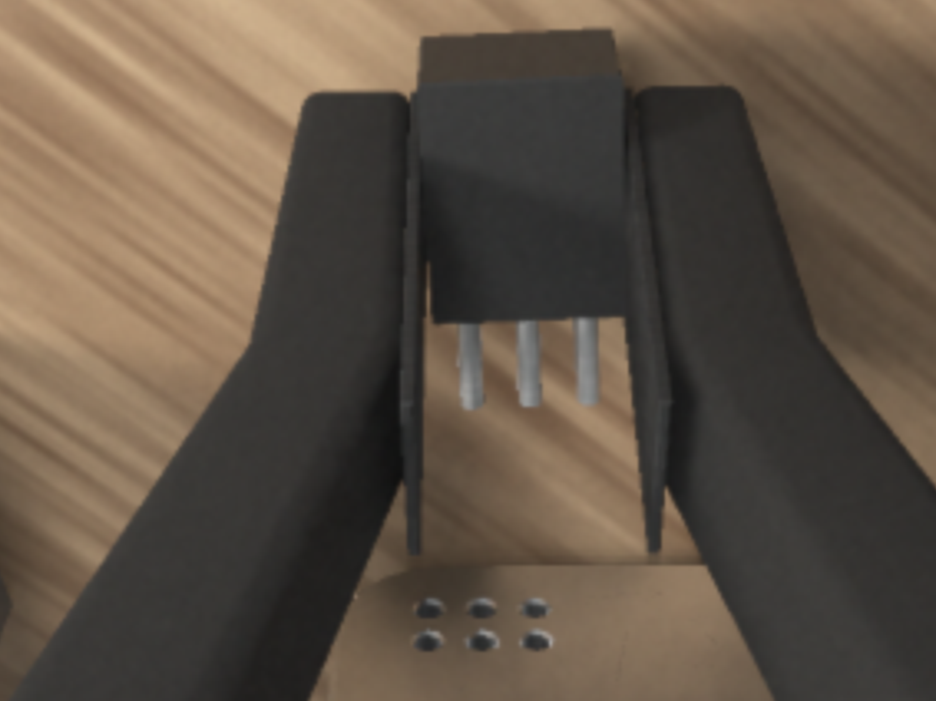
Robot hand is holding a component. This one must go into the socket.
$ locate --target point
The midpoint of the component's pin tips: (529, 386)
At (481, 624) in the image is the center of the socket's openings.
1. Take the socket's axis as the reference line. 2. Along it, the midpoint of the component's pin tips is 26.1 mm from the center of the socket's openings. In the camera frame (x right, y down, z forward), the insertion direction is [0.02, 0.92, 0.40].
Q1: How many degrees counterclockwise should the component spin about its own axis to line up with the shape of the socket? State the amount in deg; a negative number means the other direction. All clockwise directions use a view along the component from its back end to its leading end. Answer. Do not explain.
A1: 0

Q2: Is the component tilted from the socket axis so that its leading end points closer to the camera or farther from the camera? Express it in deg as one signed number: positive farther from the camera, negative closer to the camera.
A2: 2

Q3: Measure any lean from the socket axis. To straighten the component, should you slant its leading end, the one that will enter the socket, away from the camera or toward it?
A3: toward
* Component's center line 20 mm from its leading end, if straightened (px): (529, 177)

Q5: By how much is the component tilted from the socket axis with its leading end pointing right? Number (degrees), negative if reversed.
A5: 2
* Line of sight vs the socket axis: 54°
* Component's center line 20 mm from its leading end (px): (522, 182)
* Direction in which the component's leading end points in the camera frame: [0.06, 0.90, 0.44]

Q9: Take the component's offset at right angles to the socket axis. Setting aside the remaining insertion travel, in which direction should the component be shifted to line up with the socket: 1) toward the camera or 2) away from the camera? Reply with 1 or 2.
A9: 2
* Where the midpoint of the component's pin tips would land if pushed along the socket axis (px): (529, 629)
